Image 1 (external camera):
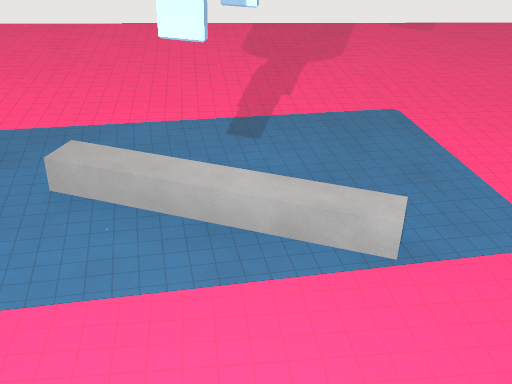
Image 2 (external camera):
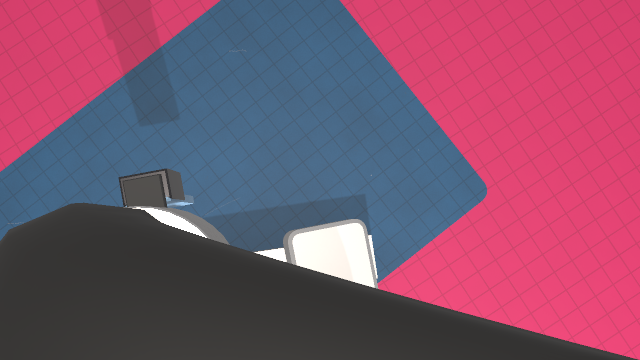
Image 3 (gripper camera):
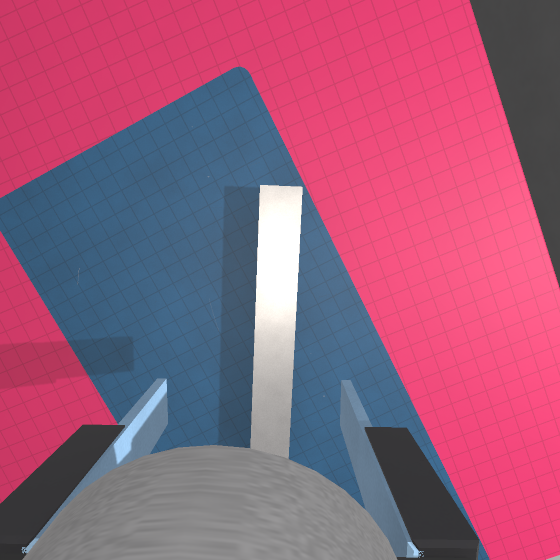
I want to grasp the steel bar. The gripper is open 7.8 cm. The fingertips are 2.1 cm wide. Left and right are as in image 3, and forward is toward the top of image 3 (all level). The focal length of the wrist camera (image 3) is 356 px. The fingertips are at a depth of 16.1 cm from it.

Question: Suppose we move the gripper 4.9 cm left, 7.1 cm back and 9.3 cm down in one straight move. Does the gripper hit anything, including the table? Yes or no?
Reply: Yes

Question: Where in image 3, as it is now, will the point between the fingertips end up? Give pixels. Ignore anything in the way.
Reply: (197, 433)

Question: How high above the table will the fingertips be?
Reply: 1.2 cm

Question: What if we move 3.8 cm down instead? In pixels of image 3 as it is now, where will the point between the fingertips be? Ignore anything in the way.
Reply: (259, 369)

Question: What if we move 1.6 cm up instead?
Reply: (251, 418)

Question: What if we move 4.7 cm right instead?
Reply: (356, 401)

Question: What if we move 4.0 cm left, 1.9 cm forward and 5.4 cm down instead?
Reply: (193, 328)
